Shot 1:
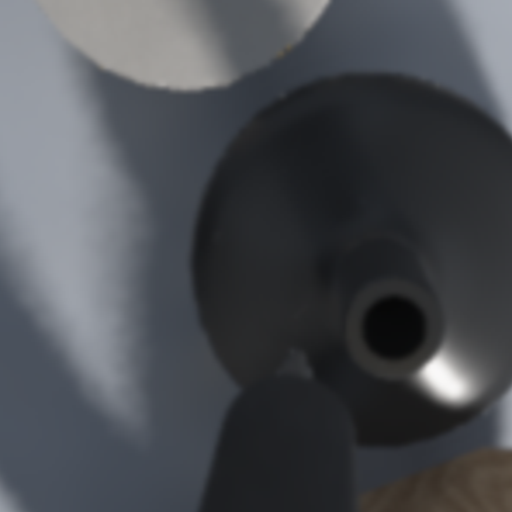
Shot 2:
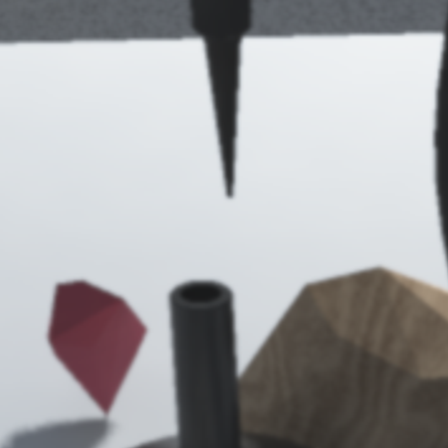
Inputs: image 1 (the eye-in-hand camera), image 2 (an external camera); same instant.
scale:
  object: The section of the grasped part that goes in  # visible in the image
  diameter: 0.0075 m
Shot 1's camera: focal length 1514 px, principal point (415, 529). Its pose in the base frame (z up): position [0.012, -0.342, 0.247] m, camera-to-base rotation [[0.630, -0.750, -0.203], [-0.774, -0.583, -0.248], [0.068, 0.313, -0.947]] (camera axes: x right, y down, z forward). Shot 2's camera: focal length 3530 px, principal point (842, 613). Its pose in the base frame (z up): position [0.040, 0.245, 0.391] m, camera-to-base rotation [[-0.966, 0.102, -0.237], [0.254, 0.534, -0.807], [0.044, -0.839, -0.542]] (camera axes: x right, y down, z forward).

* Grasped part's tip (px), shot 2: (230, 196)

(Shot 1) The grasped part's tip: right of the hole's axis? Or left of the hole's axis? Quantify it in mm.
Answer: 11.6 mm left

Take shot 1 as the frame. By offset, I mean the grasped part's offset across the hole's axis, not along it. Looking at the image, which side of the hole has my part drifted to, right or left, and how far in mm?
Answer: Left, 11.6 mm
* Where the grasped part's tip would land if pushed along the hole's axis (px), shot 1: (297, 312)
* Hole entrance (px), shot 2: (200, 293)
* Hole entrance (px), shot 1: (394, 328)

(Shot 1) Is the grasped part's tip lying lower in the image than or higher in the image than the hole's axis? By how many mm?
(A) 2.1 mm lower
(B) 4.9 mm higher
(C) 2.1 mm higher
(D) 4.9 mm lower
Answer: C

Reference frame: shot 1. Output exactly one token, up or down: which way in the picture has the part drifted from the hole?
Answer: up
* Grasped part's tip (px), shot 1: (296, 355)
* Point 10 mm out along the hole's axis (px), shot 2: (198, 247)
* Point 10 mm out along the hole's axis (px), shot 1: (399, 344)
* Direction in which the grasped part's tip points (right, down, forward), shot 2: [-0.05, 0.83, 0.55]
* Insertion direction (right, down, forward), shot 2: [-0.04, 0.84, 0.54]
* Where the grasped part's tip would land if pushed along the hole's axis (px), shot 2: (236, 316)
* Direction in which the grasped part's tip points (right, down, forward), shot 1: [-0.05, -0.31, 0.95]

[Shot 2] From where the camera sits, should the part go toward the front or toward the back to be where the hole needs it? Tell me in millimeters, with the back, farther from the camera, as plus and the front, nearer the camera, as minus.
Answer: +9.8 mm
